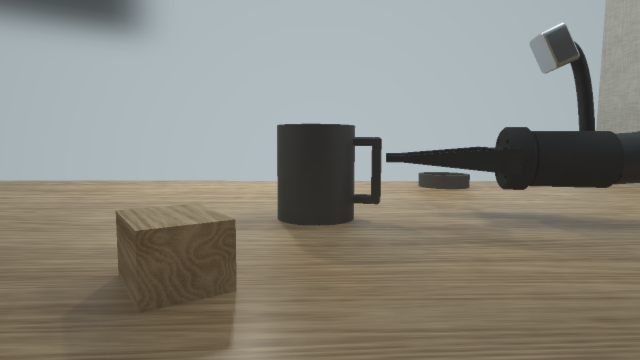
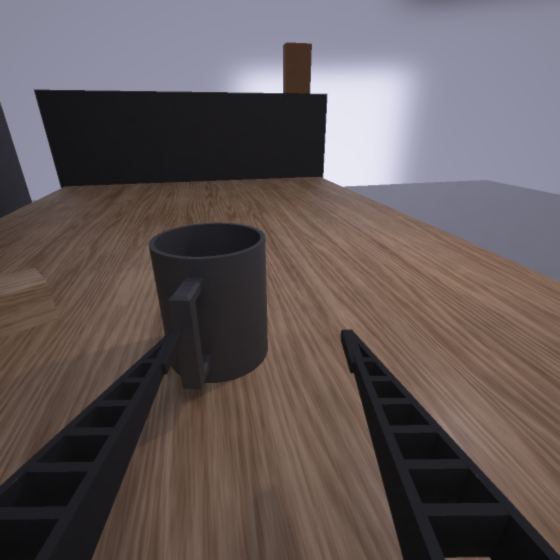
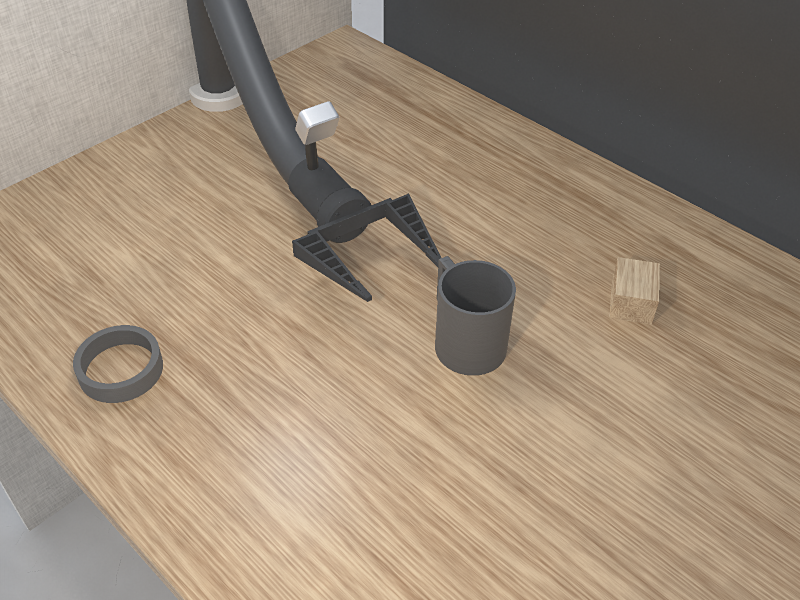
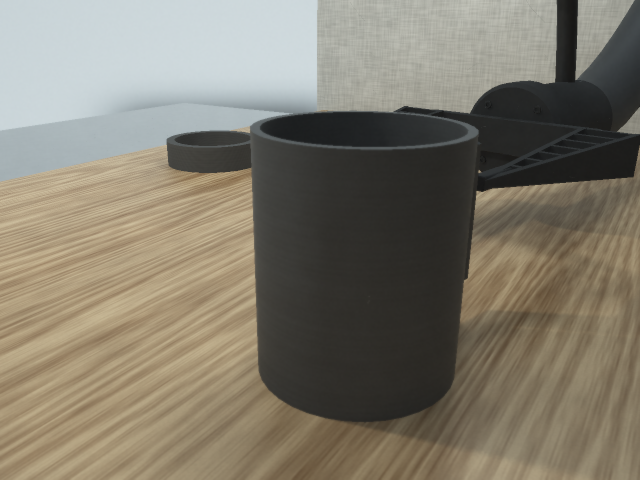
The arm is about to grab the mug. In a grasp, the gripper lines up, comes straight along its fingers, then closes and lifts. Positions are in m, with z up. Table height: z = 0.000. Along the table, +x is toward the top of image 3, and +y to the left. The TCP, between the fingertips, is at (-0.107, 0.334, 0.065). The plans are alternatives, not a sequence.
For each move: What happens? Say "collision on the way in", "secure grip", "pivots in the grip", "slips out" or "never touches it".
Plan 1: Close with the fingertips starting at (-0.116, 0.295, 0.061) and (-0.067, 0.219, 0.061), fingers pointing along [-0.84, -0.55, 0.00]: secure grip
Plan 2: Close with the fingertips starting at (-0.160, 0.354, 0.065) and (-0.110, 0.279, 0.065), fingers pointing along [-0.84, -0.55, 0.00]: collision on the way in
